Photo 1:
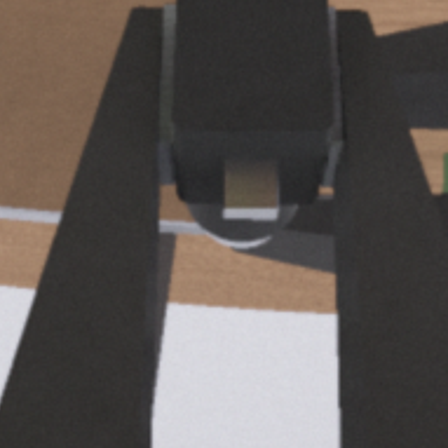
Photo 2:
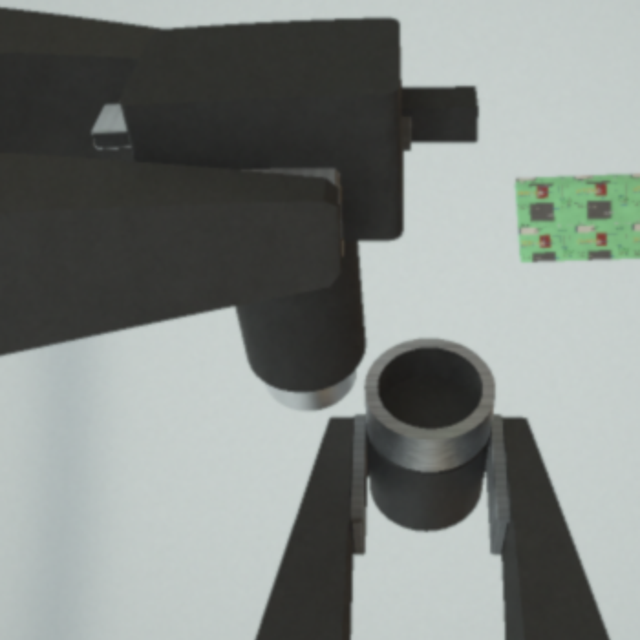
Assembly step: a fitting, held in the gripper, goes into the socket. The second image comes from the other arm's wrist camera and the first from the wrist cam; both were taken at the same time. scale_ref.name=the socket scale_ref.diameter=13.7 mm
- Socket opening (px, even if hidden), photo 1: [246, 113]
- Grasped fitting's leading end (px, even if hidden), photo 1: [240, 207]
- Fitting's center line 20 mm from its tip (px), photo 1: [245, 140]
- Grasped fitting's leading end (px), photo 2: [311, 376]
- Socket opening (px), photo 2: [430, 386]
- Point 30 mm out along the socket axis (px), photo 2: [437, 205]
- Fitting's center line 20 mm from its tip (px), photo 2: [293, 263]
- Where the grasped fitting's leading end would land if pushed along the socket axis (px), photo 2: [311, 381]
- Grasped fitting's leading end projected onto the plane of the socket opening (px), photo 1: [240, 210]

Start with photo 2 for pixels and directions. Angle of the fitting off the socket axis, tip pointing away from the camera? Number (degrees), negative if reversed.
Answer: 0

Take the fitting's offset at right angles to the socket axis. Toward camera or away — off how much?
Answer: 2 mm away from the camera.

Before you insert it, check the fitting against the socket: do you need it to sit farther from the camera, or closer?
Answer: Closer

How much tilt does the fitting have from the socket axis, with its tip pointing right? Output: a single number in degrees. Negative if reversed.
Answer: 1

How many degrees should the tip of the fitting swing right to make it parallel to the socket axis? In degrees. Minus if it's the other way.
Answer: -1

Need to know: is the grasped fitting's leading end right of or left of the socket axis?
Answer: Left
